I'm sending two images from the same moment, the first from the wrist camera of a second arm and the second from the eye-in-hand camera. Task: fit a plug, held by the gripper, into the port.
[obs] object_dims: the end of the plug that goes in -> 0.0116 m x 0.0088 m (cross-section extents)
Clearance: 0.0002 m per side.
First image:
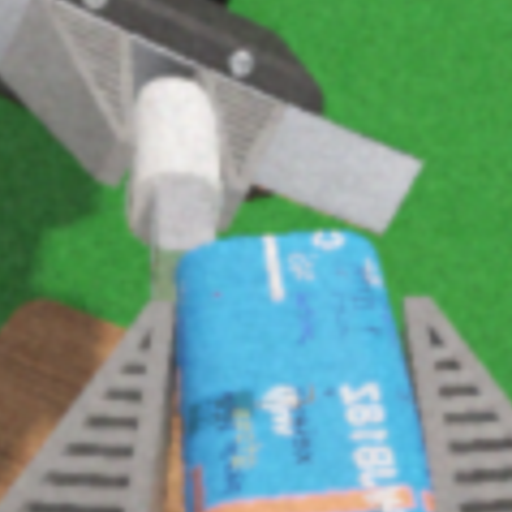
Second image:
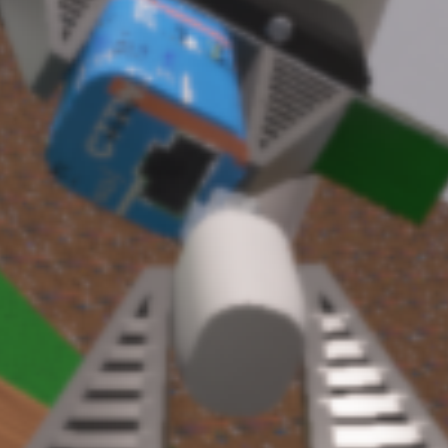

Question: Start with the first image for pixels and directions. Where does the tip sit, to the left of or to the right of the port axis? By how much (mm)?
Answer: 8.3 mm left

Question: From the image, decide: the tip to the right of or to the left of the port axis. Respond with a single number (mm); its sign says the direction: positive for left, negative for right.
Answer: 8.3

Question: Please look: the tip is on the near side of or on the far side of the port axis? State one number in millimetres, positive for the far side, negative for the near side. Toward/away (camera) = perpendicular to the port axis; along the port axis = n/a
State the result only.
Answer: 1.8

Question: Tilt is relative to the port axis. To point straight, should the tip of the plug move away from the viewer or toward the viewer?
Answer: toward

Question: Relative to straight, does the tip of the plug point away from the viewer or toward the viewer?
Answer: away
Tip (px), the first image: [177, 276]
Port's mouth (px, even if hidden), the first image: [236, 295]
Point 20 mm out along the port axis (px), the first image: [227, 209]
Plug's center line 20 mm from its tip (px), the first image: [173, 190]
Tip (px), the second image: [222, 226]
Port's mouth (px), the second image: [179, 174]
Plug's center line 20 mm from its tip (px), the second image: [232, 285]
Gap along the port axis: 6.9 mm
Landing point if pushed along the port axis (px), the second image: [221, 207]
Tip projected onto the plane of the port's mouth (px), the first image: [178, 307]
